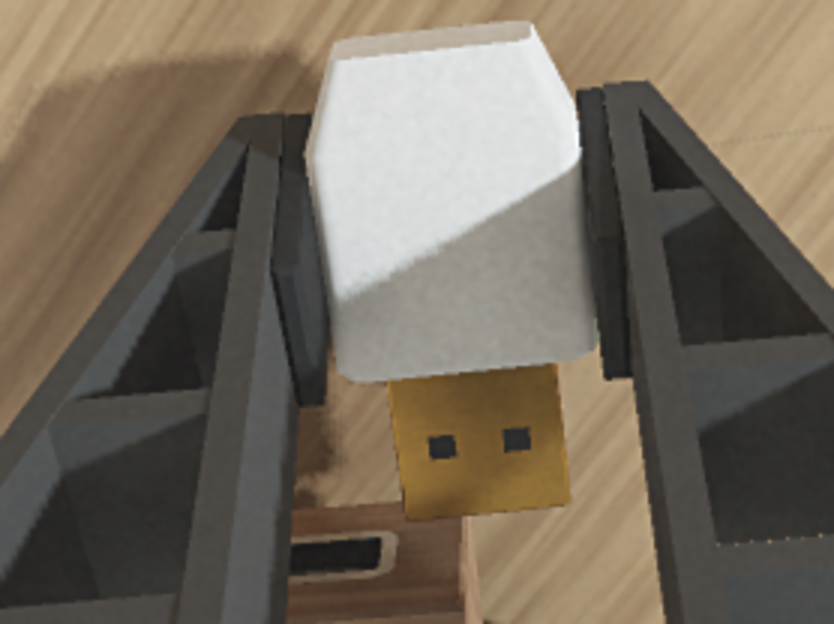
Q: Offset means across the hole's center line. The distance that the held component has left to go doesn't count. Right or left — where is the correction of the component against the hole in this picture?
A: Left
